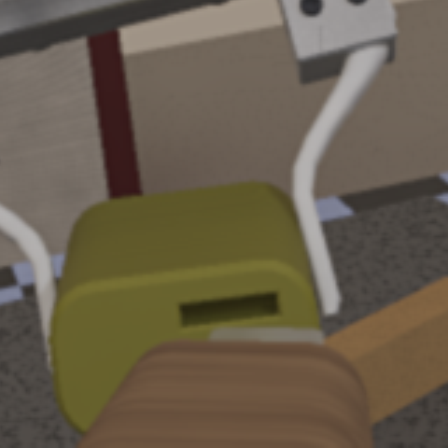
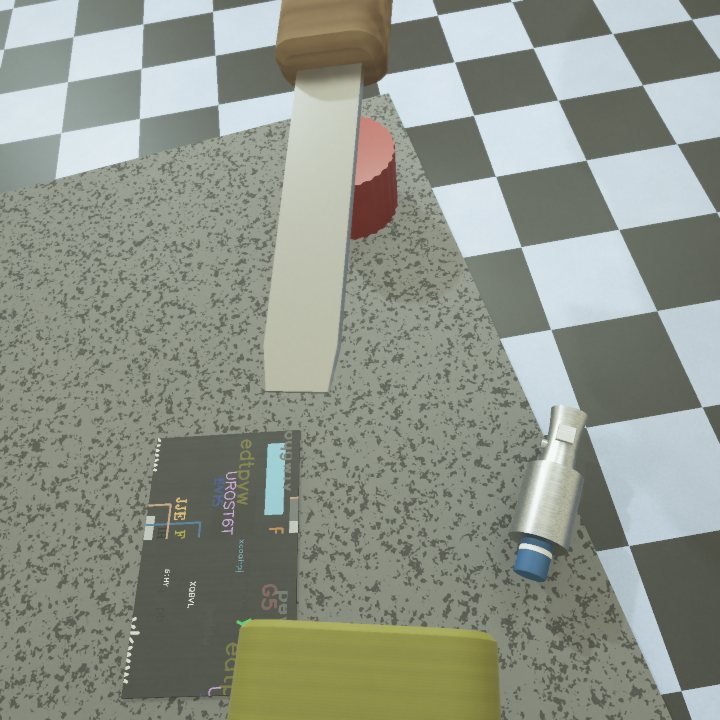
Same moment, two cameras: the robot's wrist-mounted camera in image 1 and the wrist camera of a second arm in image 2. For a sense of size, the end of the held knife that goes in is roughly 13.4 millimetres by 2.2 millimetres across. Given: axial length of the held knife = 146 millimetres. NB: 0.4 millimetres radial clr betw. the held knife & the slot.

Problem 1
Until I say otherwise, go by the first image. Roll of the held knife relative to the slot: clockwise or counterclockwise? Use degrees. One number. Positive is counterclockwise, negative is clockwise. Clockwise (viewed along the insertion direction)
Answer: -7
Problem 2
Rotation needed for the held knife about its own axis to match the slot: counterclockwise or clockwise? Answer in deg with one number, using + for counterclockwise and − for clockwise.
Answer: 7
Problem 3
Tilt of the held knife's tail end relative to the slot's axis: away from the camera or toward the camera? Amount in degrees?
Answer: Toward, 13 deg
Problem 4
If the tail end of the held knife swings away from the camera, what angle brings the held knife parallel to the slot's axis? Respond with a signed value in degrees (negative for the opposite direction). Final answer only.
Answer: 13
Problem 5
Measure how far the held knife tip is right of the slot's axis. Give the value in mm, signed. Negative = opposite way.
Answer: 5.3
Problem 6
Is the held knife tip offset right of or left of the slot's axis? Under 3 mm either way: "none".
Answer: Right
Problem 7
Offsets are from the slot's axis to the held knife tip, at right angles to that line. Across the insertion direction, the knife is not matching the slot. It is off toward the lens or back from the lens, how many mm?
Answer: Toward the lens, 9.1 mm.
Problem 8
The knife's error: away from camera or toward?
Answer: Toward the camera.
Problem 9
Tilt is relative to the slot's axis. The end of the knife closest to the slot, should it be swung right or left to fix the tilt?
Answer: It should be swung left.
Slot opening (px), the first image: [229, 311]
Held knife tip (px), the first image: [270, 332]
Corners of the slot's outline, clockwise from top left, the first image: [178, 306], [276, 293], [279, 316], [181, 328]
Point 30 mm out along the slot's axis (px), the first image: [233, 395]
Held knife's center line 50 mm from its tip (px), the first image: [253, 399]
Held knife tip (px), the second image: [297, 392]
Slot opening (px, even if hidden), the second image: [320, 625]
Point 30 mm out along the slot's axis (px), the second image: [335, 441]
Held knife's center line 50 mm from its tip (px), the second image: [323, 137]
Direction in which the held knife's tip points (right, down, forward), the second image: [-0.07, 0.96, -0.27]
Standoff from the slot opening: 35.3 mm
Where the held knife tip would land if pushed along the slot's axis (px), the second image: [270, 616]
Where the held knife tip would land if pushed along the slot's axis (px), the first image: [260, 242]
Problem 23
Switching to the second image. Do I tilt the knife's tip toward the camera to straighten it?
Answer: Yes.
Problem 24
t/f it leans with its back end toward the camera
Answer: true
